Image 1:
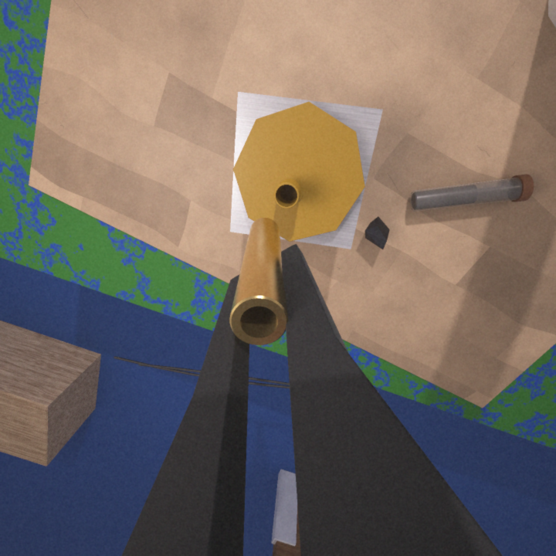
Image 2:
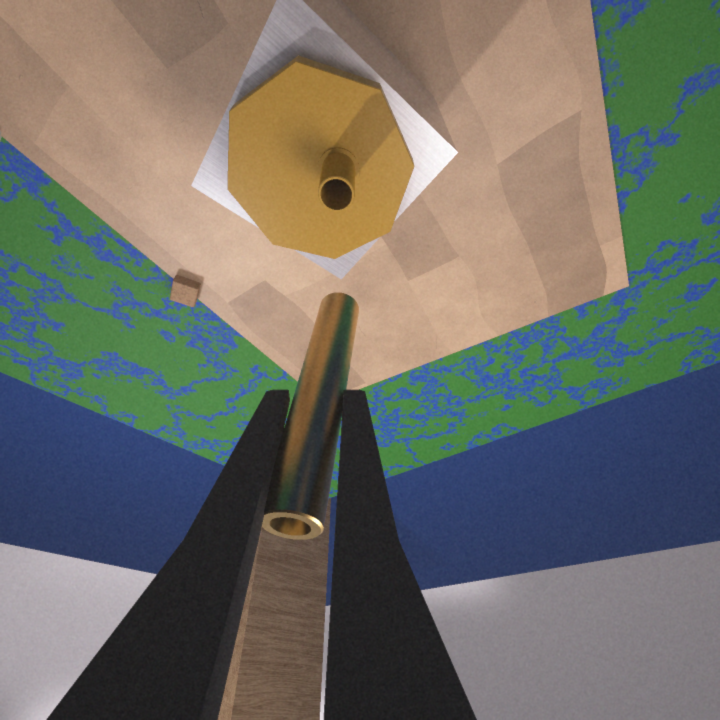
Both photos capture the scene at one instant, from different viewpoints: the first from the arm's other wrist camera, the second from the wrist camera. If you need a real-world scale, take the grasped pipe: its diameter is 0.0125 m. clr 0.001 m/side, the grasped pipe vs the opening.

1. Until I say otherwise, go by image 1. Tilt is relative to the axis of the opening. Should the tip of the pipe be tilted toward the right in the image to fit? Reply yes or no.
yes

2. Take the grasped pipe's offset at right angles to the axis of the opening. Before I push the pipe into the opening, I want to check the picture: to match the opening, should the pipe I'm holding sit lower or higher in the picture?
higher

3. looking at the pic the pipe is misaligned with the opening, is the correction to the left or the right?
to the right
